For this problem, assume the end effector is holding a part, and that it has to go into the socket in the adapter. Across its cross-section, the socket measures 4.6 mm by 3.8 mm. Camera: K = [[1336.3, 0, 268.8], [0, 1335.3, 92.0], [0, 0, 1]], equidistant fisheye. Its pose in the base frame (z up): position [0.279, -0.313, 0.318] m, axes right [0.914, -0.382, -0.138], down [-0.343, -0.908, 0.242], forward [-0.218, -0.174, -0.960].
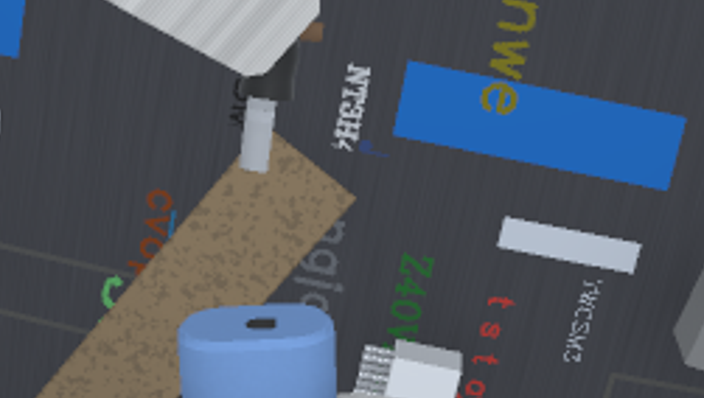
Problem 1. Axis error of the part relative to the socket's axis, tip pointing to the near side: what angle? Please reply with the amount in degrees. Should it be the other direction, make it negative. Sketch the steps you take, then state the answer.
If it were straight, the part would be seen about 78° from end-on
It's seen about 82° from end-on
Its tail end leans 82 - 78 = 4° to the far side, so its tip points to the near side
Answer: 4
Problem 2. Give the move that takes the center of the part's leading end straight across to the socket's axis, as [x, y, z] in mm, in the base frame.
[-0.4, 0.0, -1.8]
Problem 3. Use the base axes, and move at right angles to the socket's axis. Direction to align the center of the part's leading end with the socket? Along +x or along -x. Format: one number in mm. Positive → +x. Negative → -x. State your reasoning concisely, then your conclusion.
Move right ≈ -0.1 mm, along [0.93, -0.34, -0.16]
Move to the far side ≈ 1.8 mm, along [-0.18, -0.03, -0.98]
x: -0.1 × 0.93 + 1.8 × -0.18 = -0.4 mm
Answer: -0.4
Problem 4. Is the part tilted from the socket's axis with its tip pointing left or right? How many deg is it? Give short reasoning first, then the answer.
Tip at (256, 168)
10 mm back along its center line: (267, 83)
If it were straight, that would be at (252, 83)
The difference has a component of 15.5 px right
At about 8.77 px/mm, that's 15.5 / 8.77 = 1.8 mm
Its tail end leans asin(1.8 / 10) = 10° that way, so its tip points left
Answer: Left, 10°
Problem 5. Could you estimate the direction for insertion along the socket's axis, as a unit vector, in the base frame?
[-0.33, -0.94, 0.09]
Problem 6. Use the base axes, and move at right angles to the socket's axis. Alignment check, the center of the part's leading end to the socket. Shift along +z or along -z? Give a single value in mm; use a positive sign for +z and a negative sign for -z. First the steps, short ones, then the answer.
Move right ≈ -0.1 mm, along [0.93, -0.34, -0.16]
Move to the far side ≈ 1.8 mm, along [-0.18, -0.03, -0.98]
z: -0.1 × -0.16 + 1.8 × -0.98 = -1.7 mm
Answer: -1.7
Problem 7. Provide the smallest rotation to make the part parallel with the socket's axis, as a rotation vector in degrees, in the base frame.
[5, -1, 10]
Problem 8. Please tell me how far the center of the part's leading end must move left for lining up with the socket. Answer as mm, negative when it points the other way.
0.1
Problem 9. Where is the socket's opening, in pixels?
(264, 323)
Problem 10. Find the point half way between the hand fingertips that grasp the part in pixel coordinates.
(289, 33)
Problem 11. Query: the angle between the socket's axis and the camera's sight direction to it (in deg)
72°
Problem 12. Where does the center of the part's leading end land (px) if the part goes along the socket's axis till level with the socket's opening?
(265, 328)
